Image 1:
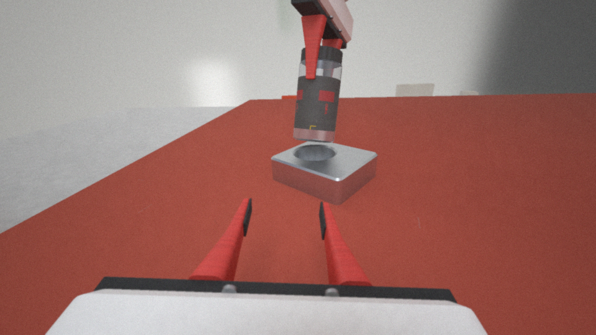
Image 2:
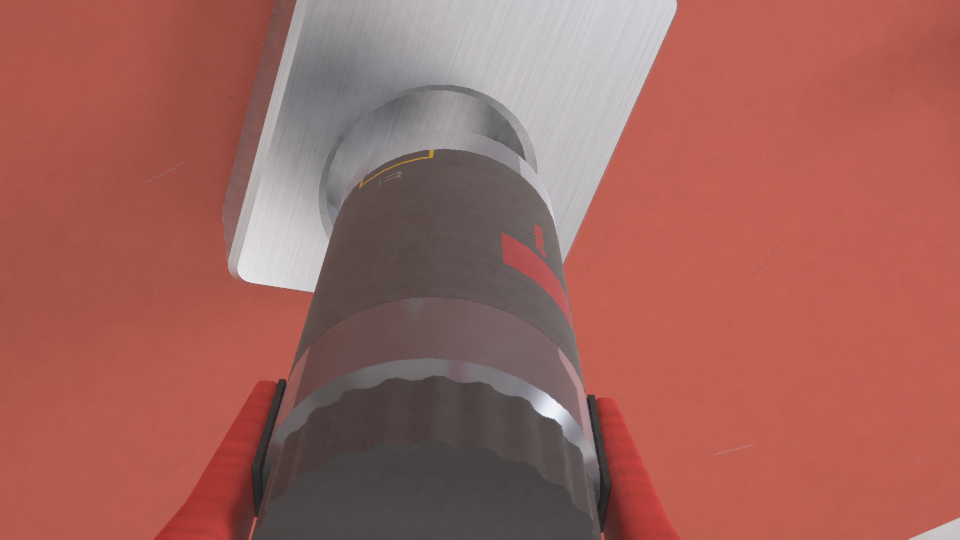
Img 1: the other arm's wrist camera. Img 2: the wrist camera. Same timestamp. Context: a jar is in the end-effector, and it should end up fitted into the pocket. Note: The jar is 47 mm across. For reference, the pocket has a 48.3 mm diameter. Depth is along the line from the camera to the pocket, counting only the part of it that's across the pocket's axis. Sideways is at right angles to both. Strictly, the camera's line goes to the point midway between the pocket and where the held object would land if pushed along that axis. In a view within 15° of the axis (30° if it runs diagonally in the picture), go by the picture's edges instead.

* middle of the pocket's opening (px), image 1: [314, 151]
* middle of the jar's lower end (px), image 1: [313, 140]
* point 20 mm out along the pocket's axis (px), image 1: [314, 135]
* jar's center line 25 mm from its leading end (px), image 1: [315, 118]
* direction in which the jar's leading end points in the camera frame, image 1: [-0.09, 0.98, 0.17]
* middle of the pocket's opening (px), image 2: [431, 193]
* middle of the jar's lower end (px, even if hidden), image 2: [446, 226]
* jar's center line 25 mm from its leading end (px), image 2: [443, 285]
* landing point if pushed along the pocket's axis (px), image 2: [431, 199]
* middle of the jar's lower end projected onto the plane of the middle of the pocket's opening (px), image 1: [313, 151]
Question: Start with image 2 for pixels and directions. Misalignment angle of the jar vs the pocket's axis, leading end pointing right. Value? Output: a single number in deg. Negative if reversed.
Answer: 14
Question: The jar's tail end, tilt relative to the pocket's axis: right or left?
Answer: left
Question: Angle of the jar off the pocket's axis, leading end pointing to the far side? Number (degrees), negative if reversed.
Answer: 9
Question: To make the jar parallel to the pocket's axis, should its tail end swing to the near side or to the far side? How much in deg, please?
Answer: 9° to the far side
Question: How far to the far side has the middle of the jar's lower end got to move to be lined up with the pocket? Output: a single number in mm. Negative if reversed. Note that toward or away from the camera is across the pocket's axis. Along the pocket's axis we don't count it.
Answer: -1.4
